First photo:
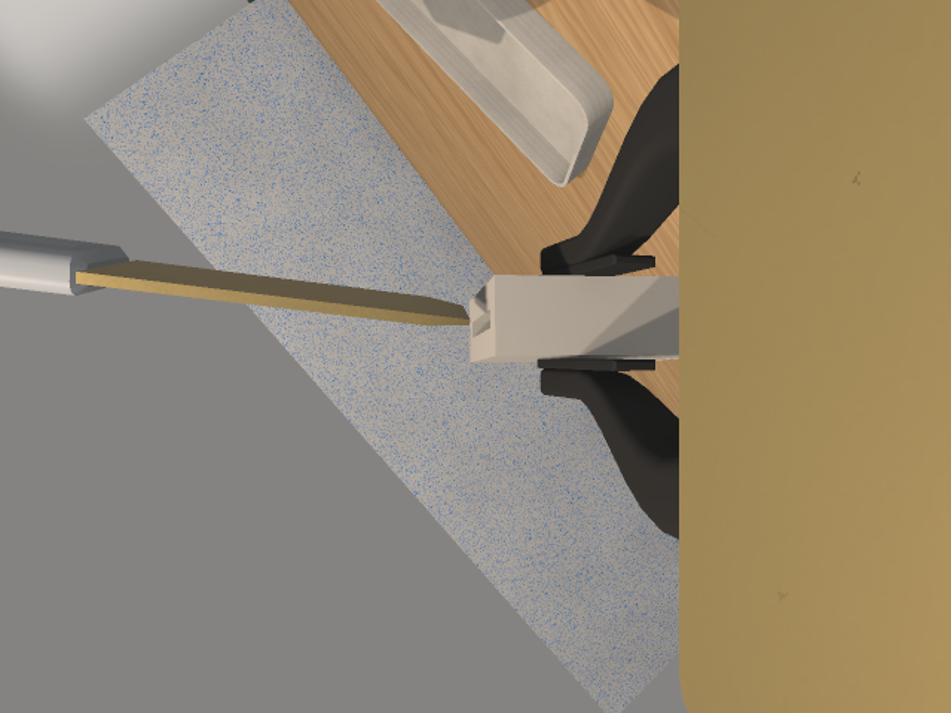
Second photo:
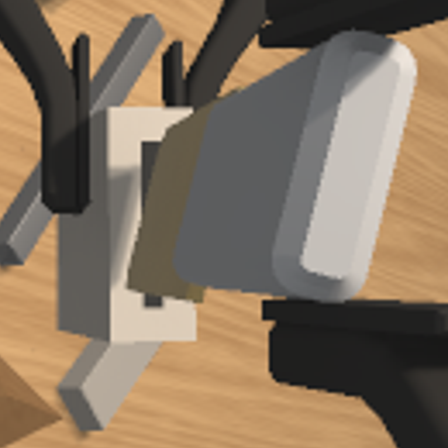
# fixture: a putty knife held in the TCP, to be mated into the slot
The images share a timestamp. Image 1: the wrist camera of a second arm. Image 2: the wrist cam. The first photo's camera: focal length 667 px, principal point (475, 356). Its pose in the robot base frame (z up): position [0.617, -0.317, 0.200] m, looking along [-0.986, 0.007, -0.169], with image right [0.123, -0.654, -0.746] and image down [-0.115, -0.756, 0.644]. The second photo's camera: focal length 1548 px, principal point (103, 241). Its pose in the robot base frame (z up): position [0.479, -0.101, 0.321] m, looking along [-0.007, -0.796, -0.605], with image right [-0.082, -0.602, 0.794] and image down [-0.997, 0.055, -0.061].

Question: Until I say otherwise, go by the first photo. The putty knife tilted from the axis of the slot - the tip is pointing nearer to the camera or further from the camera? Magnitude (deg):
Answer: 1 degree nearer
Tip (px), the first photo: (466, 314)
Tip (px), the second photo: (145, 211)
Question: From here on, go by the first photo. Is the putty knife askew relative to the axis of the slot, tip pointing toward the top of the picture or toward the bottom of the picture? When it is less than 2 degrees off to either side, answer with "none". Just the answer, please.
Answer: Down
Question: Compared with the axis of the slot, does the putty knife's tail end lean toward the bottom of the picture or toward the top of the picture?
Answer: Up
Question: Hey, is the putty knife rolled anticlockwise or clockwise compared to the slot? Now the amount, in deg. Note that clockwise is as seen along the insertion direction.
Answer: 15 degrees clockwise
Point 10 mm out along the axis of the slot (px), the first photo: (433, 324)
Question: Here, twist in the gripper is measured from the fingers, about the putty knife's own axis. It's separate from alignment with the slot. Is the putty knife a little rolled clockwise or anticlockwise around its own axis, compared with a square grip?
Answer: Clockwise
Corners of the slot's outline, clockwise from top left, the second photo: (141, 140), (161, 140), (163, 308), (142, 308)
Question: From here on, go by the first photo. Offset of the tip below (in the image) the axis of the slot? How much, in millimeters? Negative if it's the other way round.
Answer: -2.1
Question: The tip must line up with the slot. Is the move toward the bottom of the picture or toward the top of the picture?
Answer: Down
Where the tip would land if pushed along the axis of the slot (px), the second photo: (140, 212)
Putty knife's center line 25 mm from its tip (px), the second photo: (167, 206)
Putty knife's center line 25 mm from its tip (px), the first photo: (343, 299)
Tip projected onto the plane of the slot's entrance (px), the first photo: (481, 314)
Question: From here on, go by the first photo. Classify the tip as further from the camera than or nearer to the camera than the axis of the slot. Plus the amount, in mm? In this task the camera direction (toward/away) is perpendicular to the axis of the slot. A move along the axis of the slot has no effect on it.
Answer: 1.8 mm nearer
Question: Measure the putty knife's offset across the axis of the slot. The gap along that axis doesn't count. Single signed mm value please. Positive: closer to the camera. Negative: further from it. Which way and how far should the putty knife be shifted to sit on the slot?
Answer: -1.8
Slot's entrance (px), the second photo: (152, 224)
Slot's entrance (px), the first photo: (480, 324)
